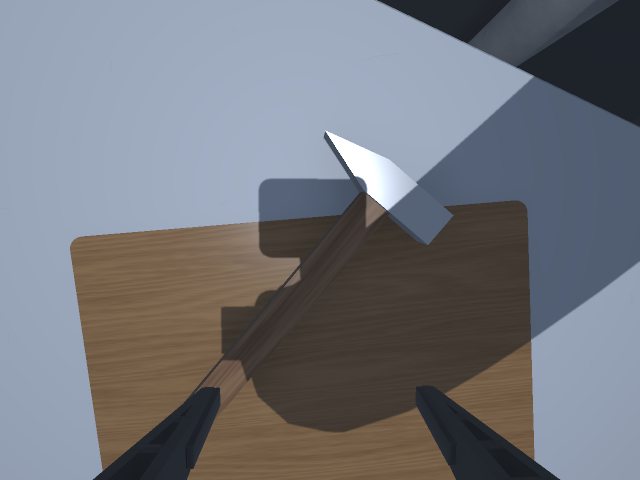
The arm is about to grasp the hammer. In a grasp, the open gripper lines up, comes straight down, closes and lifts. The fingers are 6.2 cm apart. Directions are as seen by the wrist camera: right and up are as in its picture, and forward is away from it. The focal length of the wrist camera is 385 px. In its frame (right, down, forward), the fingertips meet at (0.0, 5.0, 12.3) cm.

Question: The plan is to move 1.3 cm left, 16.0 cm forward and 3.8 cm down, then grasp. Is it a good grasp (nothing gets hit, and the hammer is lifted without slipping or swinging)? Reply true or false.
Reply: false

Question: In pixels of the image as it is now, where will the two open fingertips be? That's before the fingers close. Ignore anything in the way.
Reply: (258, 360) and (343, 359)

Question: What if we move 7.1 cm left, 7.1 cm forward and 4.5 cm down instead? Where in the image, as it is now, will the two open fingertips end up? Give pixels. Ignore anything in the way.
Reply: (114, 427) and (239, 426)

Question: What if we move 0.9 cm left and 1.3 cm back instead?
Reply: (176, 415) and (395, 413)

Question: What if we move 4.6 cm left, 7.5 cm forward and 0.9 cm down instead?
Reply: (168, 354) and (290, 354)
